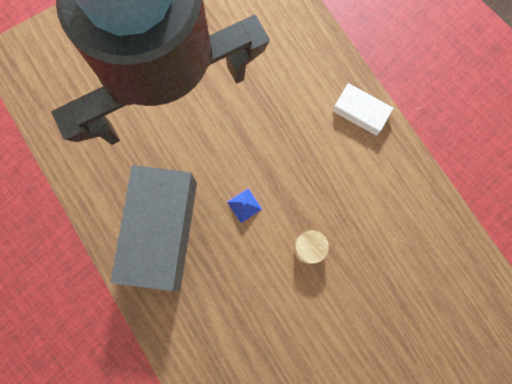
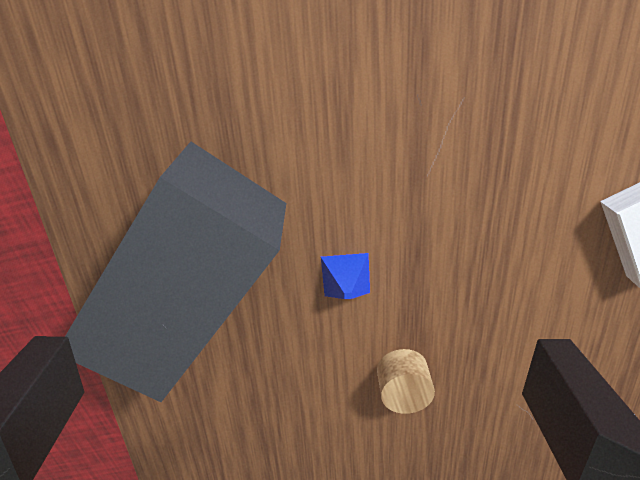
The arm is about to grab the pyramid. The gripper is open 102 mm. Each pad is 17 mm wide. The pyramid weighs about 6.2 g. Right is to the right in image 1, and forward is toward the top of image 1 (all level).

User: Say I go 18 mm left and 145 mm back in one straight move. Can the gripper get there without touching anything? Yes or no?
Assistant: Yes
